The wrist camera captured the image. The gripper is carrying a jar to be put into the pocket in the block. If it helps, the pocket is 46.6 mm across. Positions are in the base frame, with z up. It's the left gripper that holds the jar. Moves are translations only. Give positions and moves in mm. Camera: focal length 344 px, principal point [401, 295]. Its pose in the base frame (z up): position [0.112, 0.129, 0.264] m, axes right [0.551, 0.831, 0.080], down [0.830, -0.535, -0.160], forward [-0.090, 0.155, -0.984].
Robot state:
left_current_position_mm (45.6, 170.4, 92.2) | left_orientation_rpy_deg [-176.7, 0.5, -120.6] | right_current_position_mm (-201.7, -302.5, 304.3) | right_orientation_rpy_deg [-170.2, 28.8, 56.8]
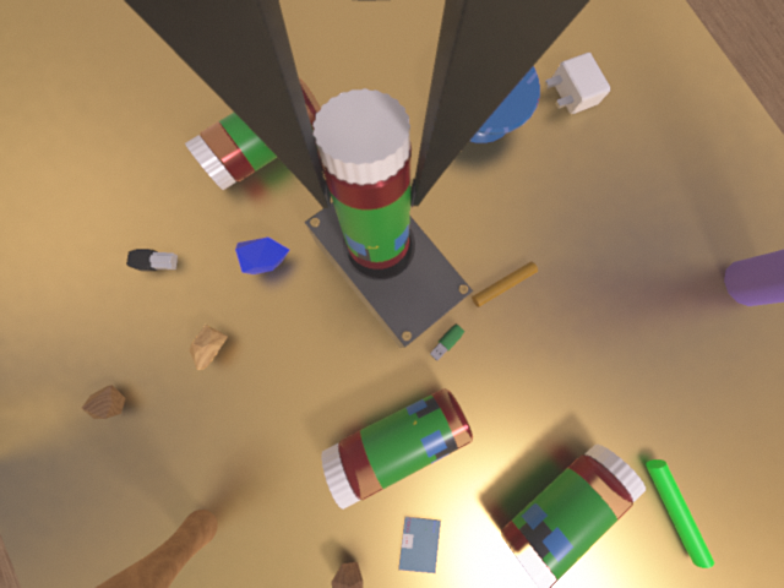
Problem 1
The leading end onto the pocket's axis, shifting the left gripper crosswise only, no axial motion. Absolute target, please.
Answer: (46.0, 171.0, 92.2)
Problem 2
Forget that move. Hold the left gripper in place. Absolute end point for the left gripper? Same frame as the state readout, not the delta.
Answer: (45.6, 170.4, 92.2)
